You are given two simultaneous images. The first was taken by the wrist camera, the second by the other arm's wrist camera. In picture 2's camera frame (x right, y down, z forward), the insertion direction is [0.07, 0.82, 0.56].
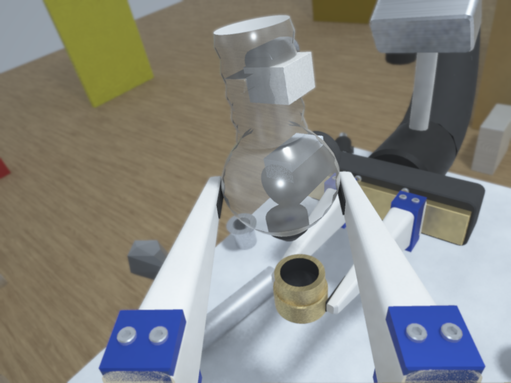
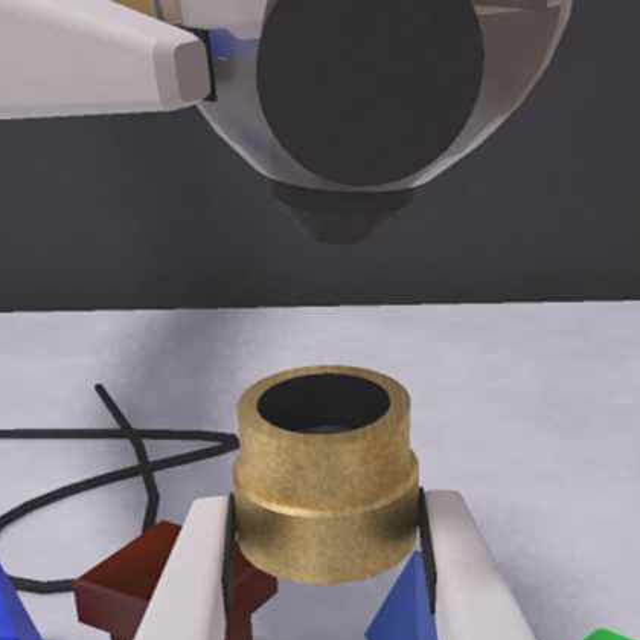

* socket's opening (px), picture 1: (299, 271)
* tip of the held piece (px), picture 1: (290, 235)
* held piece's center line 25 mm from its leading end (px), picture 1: (282, 192)
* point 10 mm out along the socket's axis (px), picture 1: (298, 257)
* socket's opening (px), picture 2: (323, 402)
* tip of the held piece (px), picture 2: (337, 234)
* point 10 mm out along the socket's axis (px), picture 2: (321, 340)
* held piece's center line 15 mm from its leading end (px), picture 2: (346, 121)
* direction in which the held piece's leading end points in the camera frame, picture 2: [-0.03, 0.82, 0.56]
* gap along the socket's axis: 0.025 m
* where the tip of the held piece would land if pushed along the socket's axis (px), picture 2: (340, 396)
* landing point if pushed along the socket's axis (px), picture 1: (293, 272)
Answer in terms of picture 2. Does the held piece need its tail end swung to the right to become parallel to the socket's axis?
no
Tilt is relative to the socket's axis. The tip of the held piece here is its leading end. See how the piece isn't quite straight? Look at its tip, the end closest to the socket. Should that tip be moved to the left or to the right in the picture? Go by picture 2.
Right
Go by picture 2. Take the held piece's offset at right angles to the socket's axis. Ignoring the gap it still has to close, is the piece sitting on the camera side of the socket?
No
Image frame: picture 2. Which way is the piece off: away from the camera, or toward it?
away
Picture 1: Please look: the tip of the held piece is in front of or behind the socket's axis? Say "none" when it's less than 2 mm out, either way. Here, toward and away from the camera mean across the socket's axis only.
none
